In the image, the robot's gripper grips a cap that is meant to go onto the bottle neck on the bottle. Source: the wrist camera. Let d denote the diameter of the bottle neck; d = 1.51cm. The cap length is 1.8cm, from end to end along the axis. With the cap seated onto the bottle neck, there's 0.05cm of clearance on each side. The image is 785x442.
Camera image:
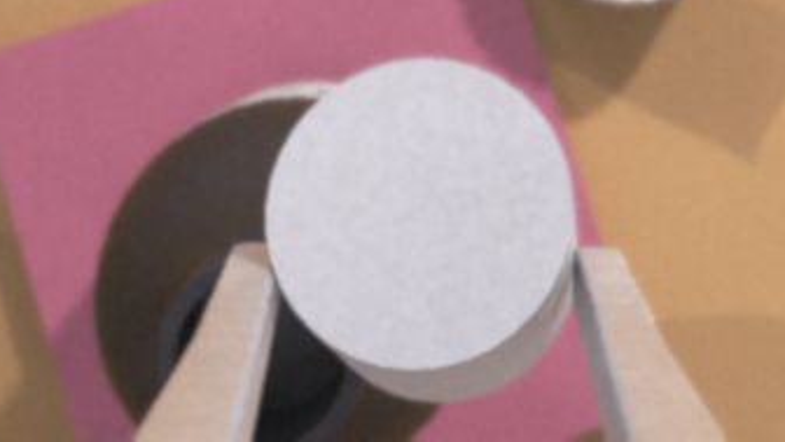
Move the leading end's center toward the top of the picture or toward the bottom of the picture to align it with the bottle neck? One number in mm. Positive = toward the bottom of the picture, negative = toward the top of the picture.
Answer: +7
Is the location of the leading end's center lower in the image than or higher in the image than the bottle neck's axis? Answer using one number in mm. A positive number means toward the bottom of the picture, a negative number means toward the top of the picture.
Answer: -7
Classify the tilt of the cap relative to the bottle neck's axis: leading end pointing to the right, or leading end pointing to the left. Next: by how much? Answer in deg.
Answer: Right, 7°
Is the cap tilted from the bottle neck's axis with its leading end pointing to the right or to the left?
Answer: Right
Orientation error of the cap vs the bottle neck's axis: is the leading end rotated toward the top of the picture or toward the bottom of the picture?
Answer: Down
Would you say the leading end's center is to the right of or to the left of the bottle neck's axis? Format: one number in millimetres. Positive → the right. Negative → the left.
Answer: +13
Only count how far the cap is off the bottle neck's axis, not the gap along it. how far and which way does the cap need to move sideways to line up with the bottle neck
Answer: 13 mm left
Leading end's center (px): (444, 261)
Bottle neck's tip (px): (260, 360)
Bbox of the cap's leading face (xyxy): [312, 129, 577, 402]
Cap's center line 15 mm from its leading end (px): (424, 217)
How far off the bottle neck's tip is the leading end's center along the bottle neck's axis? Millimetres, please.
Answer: Hard to tell when looking along the axis: about 0 to 9 mm. A look from the side would help.
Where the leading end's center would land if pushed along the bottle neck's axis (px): (443, 255)
